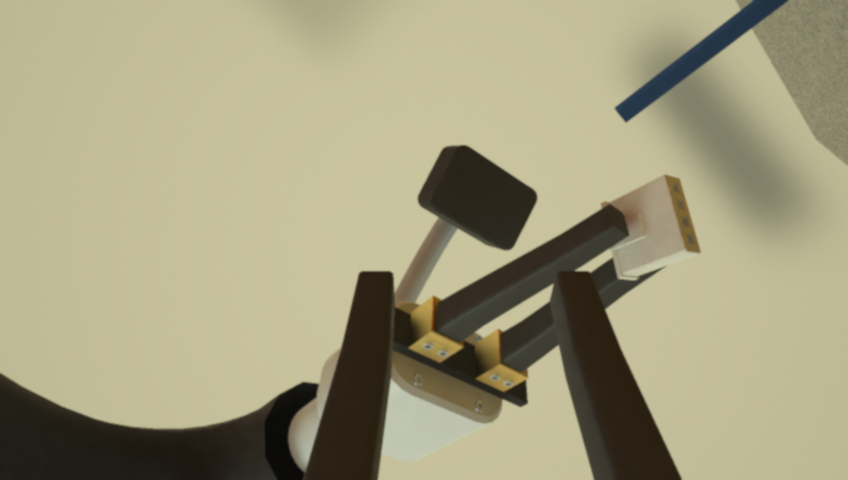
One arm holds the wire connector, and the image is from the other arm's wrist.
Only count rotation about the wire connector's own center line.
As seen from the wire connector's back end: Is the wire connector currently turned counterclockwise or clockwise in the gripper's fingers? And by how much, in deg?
22 deg clockwise
